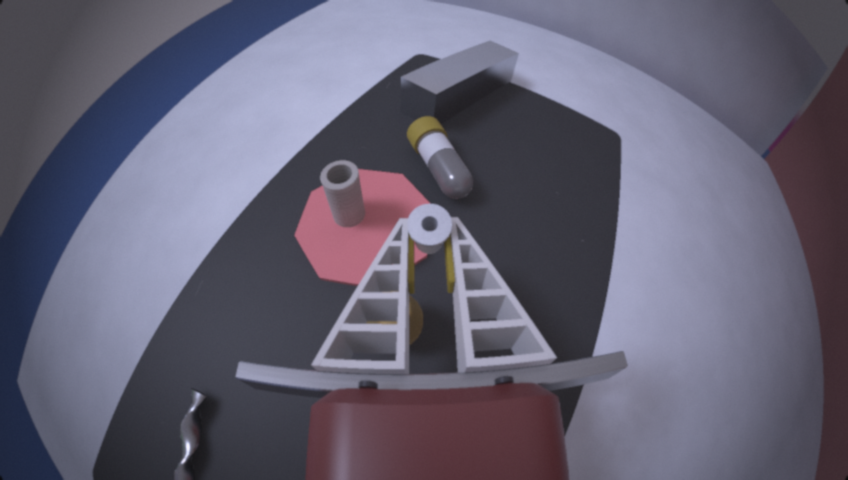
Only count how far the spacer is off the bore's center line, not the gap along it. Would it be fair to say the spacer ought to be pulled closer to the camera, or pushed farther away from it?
pushed
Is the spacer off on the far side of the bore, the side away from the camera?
No
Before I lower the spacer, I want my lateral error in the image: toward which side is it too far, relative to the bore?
The right.
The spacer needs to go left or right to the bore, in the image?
Left
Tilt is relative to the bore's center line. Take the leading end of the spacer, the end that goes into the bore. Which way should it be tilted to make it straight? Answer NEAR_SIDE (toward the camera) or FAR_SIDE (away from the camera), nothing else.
NEAR_SIDE
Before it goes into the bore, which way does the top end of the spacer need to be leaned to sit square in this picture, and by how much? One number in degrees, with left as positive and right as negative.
-5°
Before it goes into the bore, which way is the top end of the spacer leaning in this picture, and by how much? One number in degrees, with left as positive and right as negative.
5°
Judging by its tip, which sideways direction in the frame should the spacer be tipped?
Left
